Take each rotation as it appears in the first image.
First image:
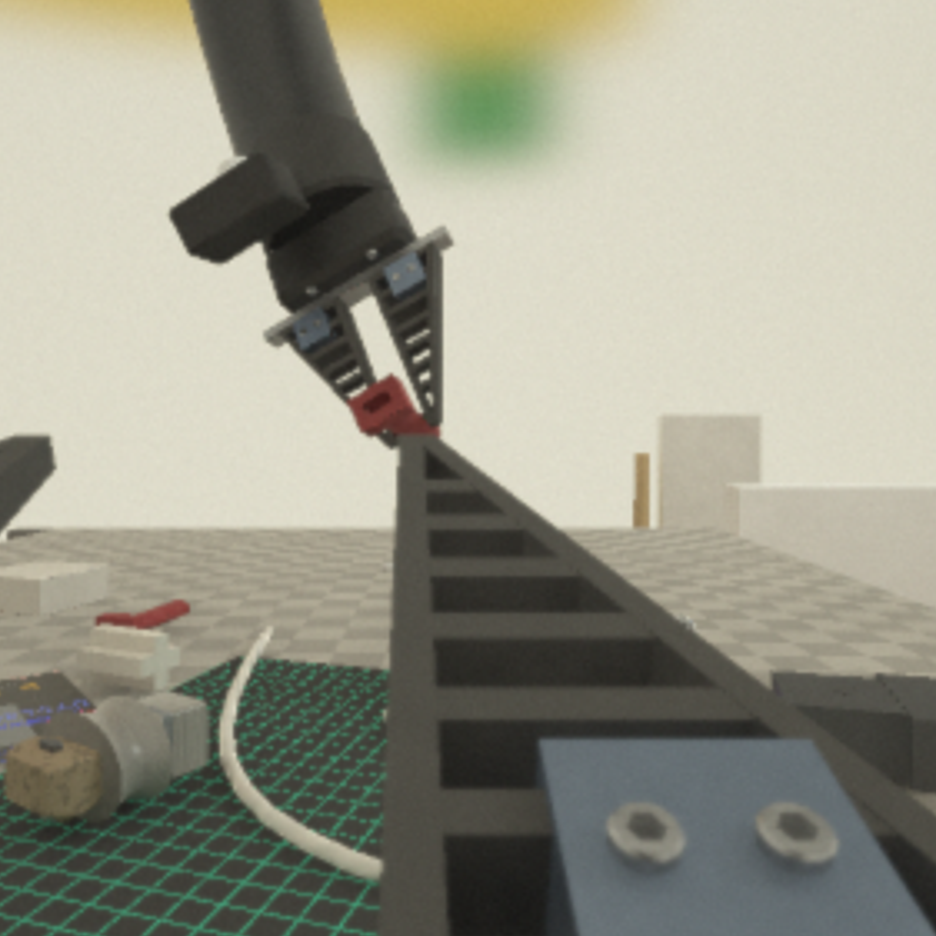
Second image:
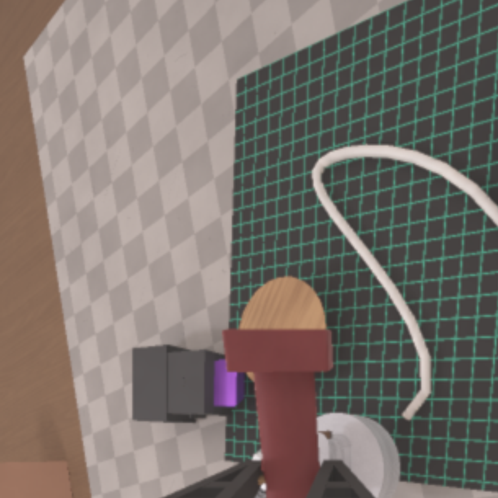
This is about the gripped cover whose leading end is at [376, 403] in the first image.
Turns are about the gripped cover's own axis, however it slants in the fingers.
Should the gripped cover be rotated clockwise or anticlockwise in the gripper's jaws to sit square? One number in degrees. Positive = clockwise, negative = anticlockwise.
3
